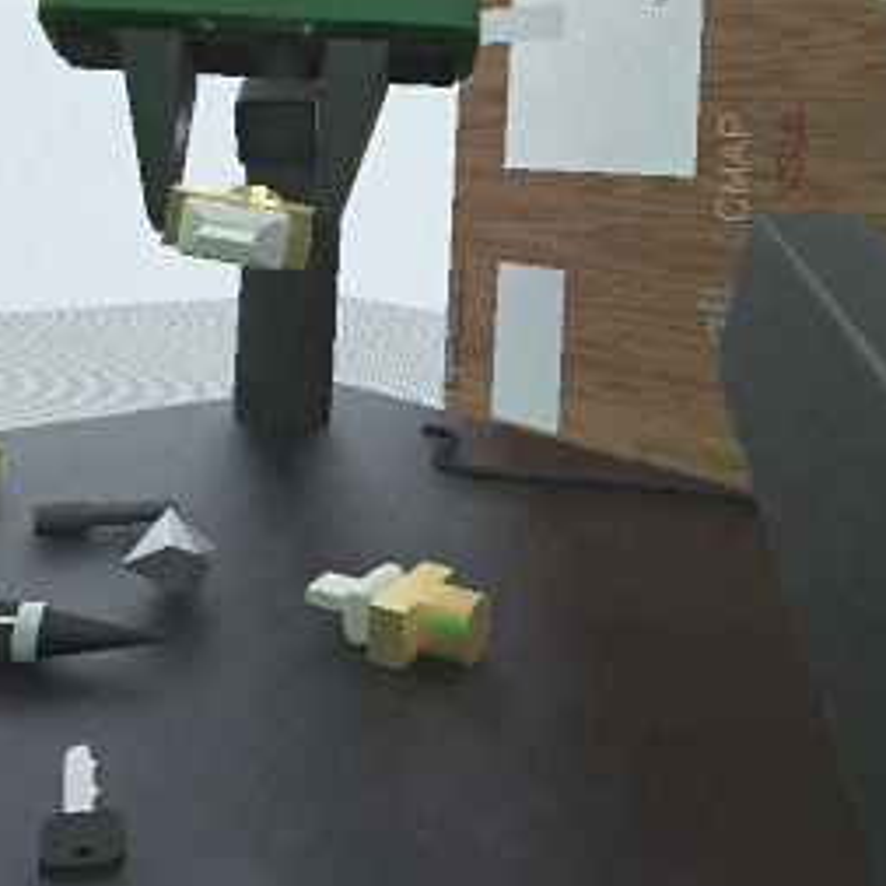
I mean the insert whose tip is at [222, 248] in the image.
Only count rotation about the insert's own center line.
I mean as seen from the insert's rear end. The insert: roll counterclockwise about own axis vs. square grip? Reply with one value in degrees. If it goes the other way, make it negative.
7
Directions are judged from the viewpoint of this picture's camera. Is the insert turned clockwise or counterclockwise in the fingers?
clockwise
